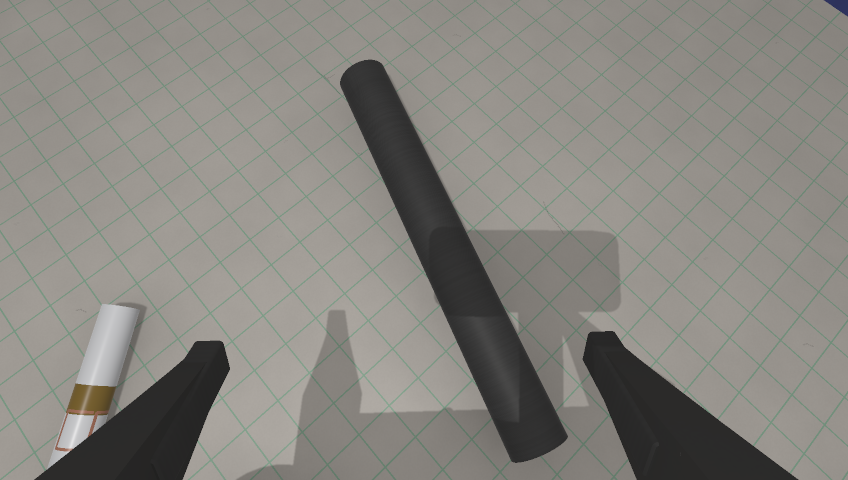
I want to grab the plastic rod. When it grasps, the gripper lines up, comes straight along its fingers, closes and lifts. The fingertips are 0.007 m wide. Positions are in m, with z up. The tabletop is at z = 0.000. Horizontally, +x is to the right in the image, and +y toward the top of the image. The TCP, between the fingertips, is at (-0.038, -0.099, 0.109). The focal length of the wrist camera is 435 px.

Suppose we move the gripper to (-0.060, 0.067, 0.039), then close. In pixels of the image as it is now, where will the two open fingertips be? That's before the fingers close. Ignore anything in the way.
(282, 38) and (458, 39)

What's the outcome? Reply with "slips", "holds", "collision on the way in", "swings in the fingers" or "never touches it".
never touches it

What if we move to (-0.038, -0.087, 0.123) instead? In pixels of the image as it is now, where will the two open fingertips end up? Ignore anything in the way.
(211, 299) and (600, 291)

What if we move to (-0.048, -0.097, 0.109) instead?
(190, 347) and (547, 338)
